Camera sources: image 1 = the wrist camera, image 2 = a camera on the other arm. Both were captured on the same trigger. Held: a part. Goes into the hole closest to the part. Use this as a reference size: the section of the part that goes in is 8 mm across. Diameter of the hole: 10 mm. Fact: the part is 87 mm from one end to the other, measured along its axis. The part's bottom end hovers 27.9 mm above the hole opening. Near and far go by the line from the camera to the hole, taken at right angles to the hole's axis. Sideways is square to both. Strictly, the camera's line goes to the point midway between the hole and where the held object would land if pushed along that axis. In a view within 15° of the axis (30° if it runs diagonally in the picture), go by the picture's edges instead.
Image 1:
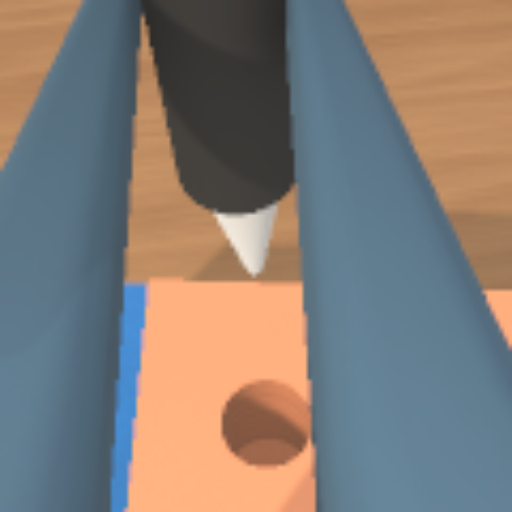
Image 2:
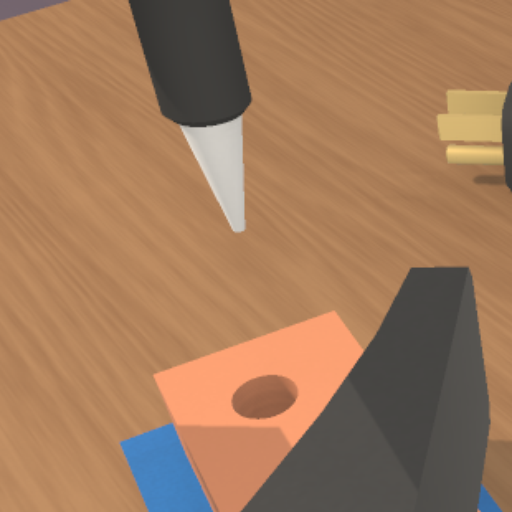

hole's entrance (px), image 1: (266, 422)
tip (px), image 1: (254, 267)
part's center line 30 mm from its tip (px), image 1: (224, 69)
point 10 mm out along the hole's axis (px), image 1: (264, 383)
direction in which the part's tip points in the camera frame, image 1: [0.10, 0.67, 0.74]
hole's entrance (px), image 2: (265, 396)
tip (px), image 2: (239, 229)
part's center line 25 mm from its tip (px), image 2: (189, 38)
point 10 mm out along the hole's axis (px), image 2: (248, 345)
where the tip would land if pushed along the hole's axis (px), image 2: (285, 385)
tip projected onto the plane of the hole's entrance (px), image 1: (261, 392)
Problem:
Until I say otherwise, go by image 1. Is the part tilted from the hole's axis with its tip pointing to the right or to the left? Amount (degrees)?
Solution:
right, 3°
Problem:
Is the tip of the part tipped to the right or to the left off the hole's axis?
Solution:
right
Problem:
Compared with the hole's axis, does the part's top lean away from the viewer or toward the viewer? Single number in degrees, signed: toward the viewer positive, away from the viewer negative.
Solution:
-3
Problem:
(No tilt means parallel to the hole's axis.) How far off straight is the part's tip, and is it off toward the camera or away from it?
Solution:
3°, toward the camera
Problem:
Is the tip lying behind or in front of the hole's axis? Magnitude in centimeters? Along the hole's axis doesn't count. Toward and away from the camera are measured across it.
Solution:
behind, 0.35 cm
